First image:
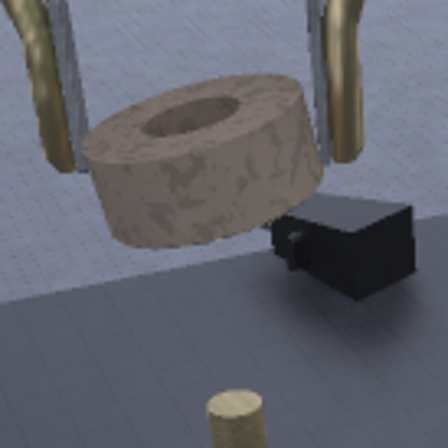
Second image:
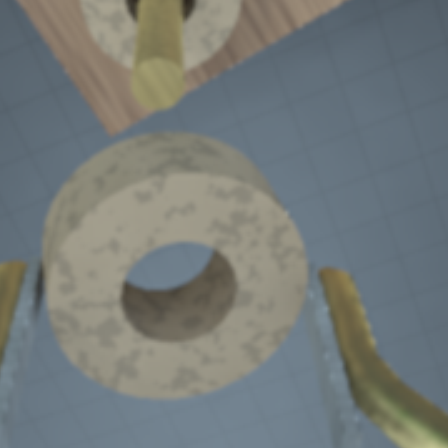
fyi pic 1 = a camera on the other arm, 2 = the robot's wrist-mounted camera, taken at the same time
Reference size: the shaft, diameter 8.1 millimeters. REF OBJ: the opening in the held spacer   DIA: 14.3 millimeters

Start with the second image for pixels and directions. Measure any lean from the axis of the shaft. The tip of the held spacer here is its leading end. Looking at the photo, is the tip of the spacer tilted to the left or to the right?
To the left.

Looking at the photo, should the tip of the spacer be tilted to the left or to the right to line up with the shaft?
To the right.

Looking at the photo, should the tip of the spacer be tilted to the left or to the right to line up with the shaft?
To the right.

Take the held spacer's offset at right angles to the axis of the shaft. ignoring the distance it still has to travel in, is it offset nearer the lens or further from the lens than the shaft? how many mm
further from the lens, 12.7 mm

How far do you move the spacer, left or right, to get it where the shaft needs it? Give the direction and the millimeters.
1.1 mm left
